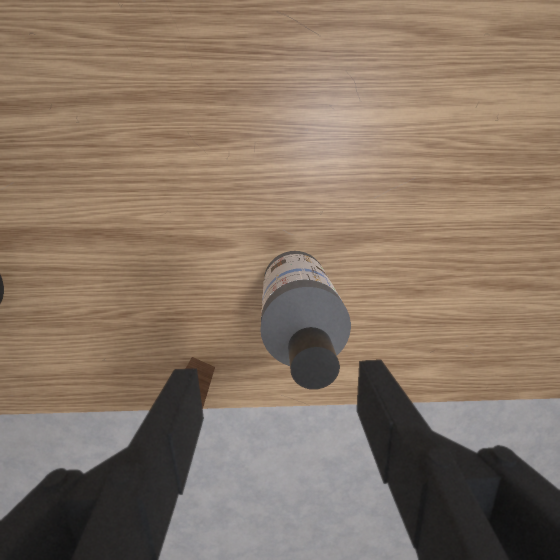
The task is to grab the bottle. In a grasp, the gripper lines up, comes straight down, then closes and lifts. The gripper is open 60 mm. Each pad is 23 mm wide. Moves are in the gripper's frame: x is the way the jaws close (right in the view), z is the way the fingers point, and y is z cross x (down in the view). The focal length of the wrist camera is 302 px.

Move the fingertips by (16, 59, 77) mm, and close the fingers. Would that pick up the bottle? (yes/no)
no
